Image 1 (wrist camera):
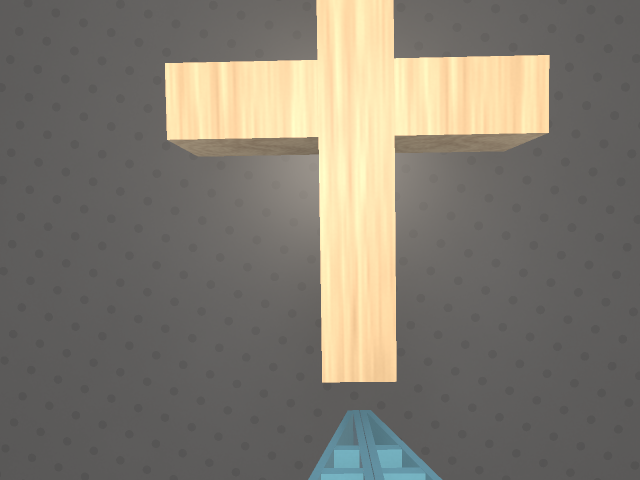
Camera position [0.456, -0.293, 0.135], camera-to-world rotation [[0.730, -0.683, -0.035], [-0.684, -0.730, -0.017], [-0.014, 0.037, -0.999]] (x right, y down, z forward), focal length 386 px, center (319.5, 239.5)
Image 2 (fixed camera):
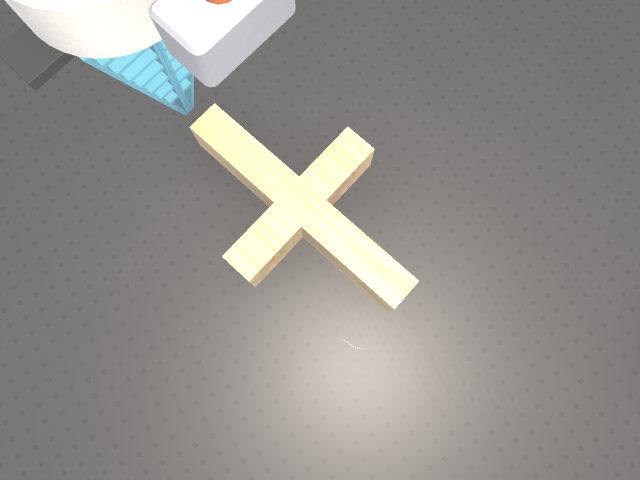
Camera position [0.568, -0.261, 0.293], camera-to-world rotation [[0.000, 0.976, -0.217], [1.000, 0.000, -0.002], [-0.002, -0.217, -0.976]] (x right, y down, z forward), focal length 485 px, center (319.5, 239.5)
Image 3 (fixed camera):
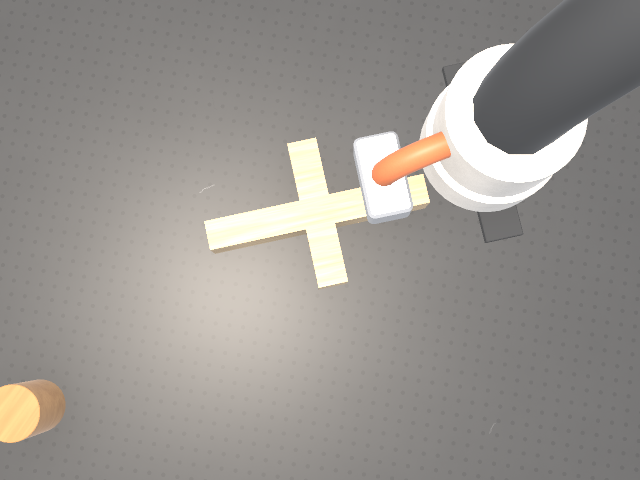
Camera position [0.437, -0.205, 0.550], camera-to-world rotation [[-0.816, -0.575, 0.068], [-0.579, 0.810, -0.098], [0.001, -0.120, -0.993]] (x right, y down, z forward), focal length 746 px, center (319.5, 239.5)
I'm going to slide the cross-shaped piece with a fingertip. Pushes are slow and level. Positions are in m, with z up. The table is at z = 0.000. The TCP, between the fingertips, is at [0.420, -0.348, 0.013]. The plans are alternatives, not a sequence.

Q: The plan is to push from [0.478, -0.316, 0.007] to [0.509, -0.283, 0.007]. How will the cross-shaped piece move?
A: It slides, and turns counterclockwise by about 15° (seen from above).

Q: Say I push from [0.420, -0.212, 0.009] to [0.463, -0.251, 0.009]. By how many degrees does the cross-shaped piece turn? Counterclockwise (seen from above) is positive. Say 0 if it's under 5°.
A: 0
